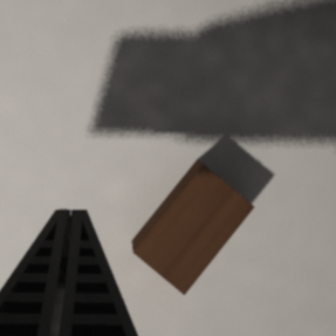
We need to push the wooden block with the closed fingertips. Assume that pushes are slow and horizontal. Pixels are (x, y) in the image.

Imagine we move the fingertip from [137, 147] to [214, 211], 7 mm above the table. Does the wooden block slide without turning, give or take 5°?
No

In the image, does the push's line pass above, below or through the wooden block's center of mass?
Above it

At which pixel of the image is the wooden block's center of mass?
[191, 224]

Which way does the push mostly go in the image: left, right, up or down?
right
